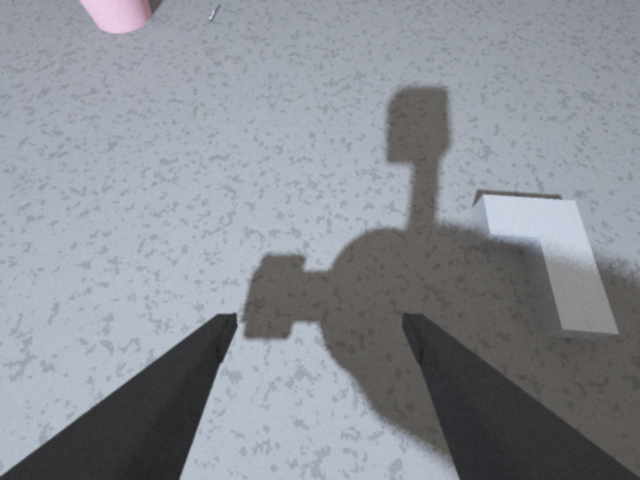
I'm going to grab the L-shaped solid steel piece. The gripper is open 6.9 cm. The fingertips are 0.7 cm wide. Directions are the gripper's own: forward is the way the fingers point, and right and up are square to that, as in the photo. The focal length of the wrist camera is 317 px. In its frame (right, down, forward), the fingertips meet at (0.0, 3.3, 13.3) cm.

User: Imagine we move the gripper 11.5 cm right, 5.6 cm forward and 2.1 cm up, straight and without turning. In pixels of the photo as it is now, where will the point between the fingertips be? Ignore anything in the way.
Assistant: (523, 232)

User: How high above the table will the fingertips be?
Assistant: 0.8 cm

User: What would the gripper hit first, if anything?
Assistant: The L-shaped solid steel piece

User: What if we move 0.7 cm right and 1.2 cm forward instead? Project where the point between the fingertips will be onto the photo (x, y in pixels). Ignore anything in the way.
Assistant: (336, 304)

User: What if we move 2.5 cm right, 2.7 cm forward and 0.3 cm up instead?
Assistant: (370, 284)

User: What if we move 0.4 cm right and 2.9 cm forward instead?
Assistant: (328, 287)

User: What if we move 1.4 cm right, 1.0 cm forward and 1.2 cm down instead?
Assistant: (350, 330)
